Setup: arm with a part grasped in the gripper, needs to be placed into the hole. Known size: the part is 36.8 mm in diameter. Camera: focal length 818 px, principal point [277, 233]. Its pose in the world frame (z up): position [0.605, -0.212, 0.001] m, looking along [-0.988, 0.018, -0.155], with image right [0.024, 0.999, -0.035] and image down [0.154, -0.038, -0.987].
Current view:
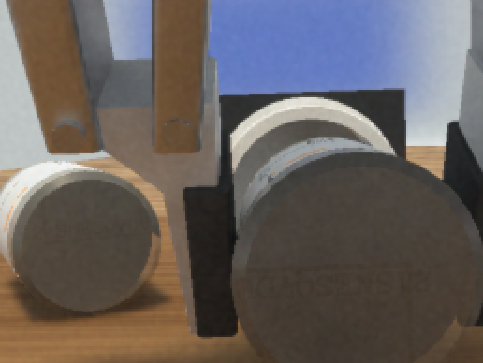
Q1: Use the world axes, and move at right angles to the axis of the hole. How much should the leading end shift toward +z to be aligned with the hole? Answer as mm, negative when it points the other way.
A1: 1
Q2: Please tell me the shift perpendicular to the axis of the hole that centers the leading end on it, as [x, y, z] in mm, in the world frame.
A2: [0.0, -1.3, 1.3]
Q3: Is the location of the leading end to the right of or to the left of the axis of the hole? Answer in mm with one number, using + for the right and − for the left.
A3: 1
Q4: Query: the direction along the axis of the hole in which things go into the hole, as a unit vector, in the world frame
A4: [-1.00, 0.00, 0.00]
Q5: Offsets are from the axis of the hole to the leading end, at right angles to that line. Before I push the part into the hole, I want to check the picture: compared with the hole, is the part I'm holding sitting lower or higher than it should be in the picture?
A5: lower
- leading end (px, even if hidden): [326, 224]
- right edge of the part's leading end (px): [403, 224]
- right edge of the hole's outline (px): [393, 201]
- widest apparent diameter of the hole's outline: 165 px
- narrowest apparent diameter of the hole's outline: 162 px
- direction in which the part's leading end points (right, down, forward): [-0.02, -0.15, 0.99]
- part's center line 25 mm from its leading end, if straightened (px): [338, 244]
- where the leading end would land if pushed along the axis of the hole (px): [316, 207]
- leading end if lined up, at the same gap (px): [320, 218]
